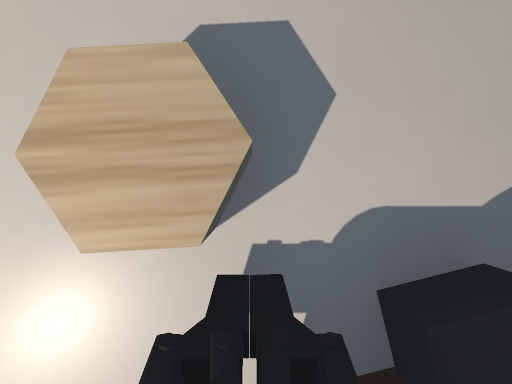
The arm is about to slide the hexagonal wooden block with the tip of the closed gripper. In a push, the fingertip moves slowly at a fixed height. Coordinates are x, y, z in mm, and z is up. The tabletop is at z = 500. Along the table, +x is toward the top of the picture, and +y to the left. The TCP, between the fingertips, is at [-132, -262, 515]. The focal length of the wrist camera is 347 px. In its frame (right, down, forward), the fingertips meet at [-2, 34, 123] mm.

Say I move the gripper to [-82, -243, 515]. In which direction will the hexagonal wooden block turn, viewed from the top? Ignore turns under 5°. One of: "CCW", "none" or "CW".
CCW

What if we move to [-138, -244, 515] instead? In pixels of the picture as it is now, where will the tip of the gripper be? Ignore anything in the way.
[201, 306]

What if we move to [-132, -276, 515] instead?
[291, 287]

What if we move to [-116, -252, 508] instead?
[225, 239]
